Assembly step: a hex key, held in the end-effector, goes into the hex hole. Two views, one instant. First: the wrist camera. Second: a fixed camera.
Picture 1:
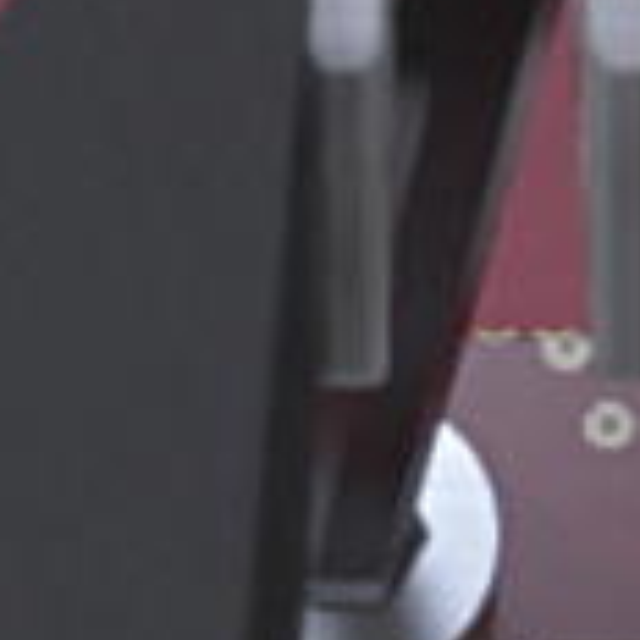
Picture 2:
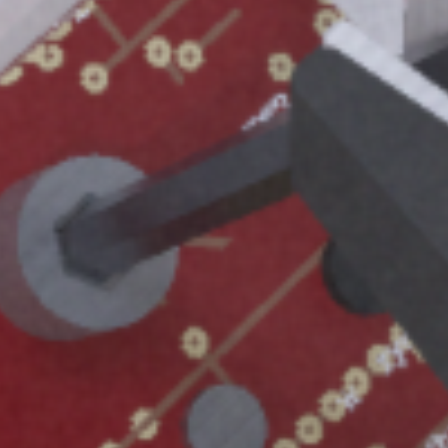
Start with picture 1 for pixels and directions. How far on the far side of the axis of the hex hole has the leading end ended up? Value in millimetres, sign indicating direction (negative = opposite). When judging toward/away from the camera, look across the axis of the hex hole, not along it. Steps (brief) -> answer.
Picture 1: leading end at (345, 526), hex hole at (343, 533)
Picture 2: leading end at (100, 239), hex hole at (98, 241)
Let g be the gap along the axis, d the offset away from picture 1's camera, and s the offset to the right in picture 1
s ≈ 0.1 mm
In picture 1 it looks 0.2 mm out along the axis: 0.37 g + 0.93 d = 0.2
In picture 2 it looks 0.2 mm out along the axis: 0.39 g - 0.42 d + 0.82 s = 0.2
Solving: g = 0.4 mm, d = 0.1 mm
Final answer: 0.1
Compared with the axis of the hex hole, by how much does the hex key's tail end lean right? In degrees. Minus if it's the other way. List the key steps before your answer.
Leading end at (345, 526)
30 mm back along its center line: (439, 157)
If it were straight, that would be at (317, 152)
The difference has a component of 121.3 px right
At about 32.26 px/mm, that's 121.3 / 32.26 = 3.8 mm
Its tail end leans asin(3.8 / 30) = 7° that way, so its leading end points left
Final answer: 7
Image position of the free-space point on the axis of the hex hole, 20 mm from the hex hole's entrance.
(325, 299)
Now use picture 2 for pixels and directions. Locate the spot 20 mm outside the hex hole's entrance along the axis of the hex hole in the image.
(221, 198)
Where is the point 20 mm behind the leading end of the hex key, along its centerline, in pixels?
(251, 169)
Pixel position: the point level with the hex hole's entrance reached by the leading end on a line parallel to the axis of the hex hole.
(98, 240)
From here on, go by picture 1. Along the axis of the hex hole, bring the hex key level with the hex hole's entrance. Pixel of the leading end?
(345, 531)
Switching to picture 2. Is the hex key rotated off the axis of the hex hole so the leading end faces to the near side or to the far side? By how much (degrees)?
7° to the near side
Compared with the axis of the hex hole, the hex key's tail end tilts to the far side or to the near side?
Far side
